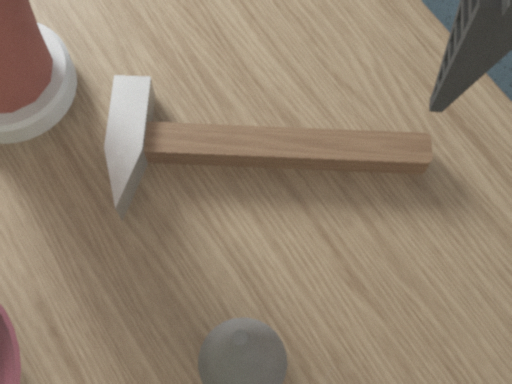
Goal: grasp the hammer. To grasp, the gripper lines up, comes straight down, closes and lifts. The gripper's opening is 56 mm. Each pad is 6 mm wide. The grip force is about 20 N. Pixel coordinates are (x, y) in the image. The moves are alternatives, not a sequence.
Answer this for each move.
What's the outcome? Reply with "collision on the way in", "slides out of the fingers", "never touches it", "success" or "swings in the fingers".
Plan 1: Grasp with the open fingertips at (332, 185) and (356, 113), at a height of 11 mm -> swings in the fingers
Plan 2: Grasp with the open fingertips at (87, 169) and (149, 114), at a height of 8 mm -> collision on the way in
